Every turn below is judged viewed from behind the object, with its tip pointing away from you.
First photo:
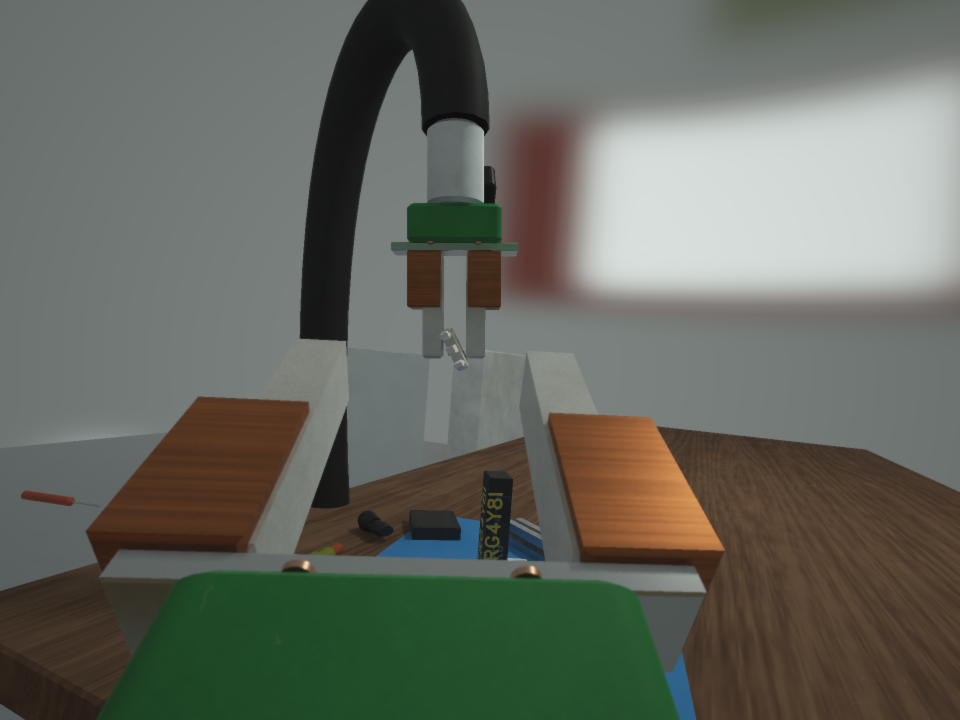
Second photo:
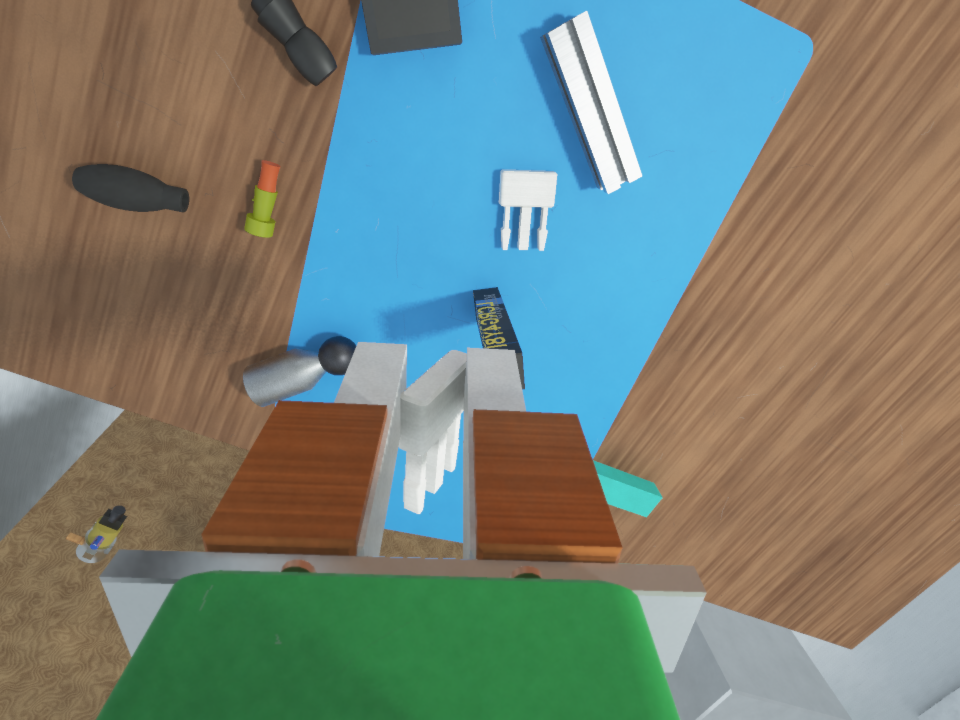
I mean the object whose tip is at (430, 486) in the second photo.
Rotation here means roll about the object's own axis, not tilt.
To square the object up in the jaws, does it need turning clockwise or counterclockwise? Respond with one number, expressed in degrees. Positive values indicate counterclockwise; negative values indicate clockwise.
26

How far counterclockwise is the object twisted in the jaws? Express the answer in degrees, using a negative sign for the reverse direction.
-26

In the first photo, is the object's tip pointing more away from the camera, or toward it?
toward
